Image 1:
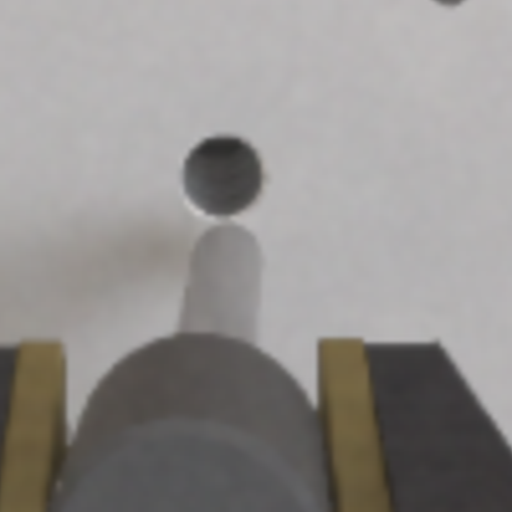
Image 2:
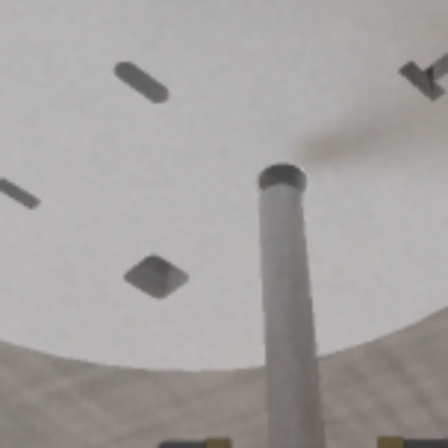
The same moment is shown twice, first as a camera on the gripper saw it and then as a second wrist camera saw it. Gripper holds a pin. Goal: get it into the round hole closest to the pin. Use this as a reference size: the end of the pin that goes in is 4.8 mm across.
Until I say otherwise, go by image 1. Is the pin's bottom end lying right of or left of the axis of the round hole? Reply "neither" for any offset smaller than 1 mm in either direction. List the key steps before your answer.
Leading end at [227, 258], round hole at [222, 177]
Gap along the axis ≈ 6.7 mm
Pushed straight in, it lands at [225, 232]
Its miss has a component of 2.7 px right
Scale that way ≈ 13.89 px/mm
Offset = 2.7 / 13.89 = 0.2 mm
=> neither
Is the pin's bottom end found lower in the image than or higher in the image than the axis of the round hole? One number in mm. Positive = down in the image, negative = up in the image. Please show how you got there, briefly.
Leading end at [227, 258], round hole at [222, 177]
Gap along the axis ≈ 6.7 mm
Pushed straight in, it lands at [225, 232]
Its miss has a component of 54.9 px down in the image
Scale that way ≈ 13.94 px/mm
Offset = 54.9 / 13.94 = 3.9 mm
=> 3.9
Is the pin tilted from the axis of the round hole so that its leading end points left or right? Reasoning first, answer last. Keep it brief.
Leading end at [227, 258]
30 mm back along its center line: [203, 430]
If it were straight, that would be at [244, 429]
The difference has a component of 40.5 px left
At about 20.43 px/mm, that's 40.5 / 20.43 = 2.0 mm
Its rear end leans asin(2.0 / 30) = 4° that way, so its leading end points right
=> Right
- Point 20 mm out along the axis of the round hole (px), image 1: [230, 254]
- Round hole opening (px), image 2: [283, 184]
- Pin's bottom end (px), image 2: [280, 200]
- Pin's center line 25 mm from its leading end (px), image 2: [294, 399]
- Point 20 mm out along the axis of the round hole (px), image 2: [280, 321]
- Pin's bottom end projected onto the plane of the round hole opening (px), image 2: [281, 159]
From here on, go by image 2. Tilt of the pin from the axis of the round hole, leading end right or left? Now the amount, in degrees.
Left, 4 deg
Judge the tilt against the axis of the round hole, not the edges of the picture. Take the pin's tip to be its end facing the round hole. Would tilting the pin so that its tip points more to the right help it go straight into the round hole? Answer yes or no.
yes
